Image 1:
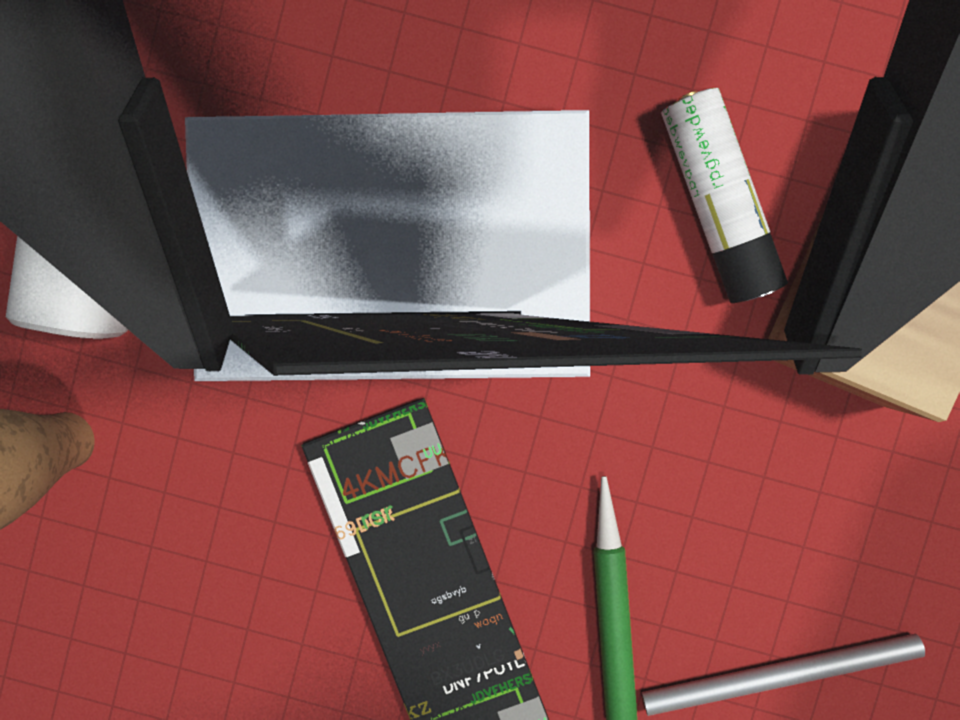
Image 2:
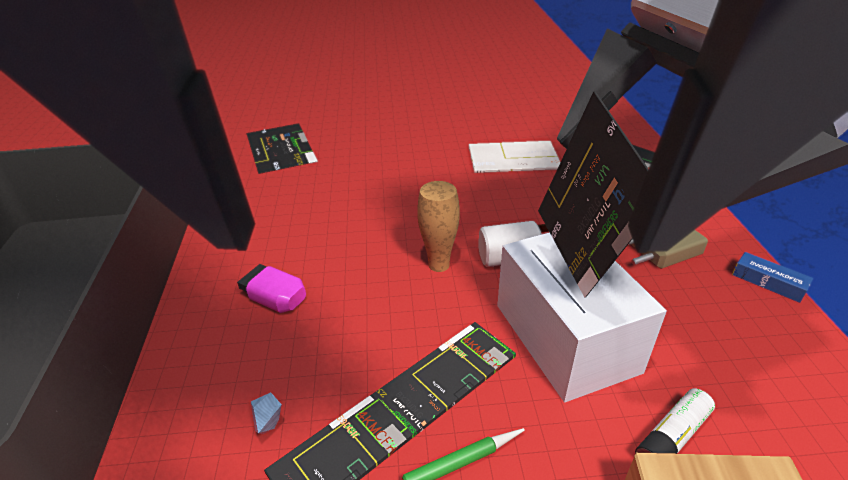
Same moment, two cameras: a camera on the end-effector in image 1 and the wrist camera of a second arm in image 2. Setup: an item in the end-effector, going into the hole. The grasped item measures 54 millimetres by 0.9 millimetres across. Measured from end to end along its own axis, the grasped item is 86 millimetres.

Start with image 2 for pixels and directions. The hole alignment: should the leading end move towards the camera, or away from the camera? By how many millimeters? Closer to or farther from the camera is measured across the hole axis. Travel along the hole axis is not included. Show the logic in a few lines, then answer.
Leading end at (560, 252), hole at (555, 279)
Gap along the axis ≈ 18.8 mm
Pushed straight in, it lands at (556, 279)
Its miss has a component of 0.1 px away from the camera
Scale that way ≈ 1.23 px/mm
Offset = 0.1 / 1.23 = 0.1 mm
Final answer: towards, 0.1 mm
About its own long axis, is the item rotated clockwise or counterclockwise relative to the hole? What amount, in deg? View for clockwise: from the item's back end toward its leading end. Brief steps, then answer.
Across its leading end, its midline runs from (539, 212) to (583, 295)
Matched to the hole, that would run from (538, 213) to (584, 295)
So it's rolled about 1° clockwise
Final answer: clockwise, 1 degree
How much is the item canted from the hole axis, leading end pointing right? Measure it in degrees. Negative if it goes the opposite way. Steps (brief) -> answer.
Leading end at (560, 252)
50 mm back along its center line: (594, 195)
If it were straight, that would be at (575, 168)
The difference has a component of 23.4 px right
At about 2.31 px/mm, that's 23.4 / 2.31 = 10.1 mm
Its back end leans asin(10.1 / 50) = 12° that way, so its leading end points left
Final answer: -12
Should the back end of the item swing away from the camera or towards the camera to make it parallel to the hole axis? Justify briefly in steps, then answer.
If it were straight, the item would be seen about 52° from end-on
It's seen about 35° from end-on
Its back end leans 52 - 35 = 17° towards the camera, so its leading end points away from the camera
Final answer: away
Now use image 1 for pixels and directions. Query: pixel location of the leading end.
(368, 317)
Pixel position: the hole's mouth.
(382, 315)
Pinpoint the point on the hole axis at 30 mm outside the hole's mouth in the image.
(358, 319)
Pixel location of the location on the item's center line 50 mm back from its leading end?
(463, 334)
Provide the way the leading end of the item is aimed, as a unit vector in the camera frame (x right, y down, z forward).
[-0.35, -0.09, 0.93]
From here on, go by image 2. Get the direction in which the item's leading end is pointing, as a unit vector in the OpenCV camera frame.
[-0.08, 0.51, 0.86]
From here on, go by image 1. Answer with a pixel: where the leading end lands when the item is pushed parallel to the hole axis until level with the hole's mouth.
(382, 315)
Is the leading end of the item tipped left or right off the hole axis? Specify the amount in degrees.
left, 21 degrees
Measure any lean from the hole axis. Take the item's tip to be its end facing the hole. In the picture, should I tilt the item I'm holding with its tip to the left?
No
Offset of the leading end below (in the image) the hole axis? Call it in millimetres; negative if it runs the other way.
-0.1
